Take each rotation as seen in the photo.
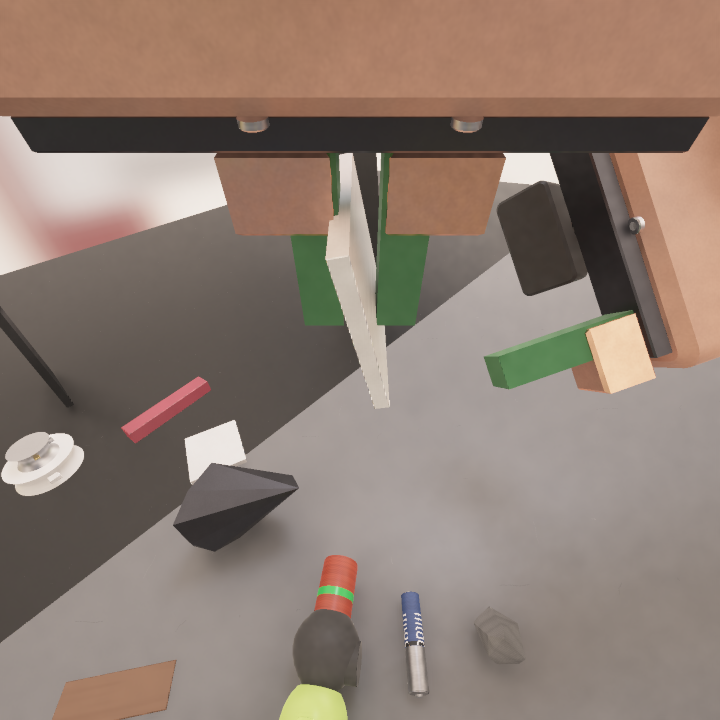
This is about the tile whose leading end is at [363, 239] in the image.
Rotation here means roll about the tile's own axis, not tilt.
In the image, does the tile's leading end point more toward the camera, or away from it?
away
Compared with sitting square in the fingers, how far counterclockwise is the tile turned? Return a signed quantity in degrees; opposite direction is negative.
11.7
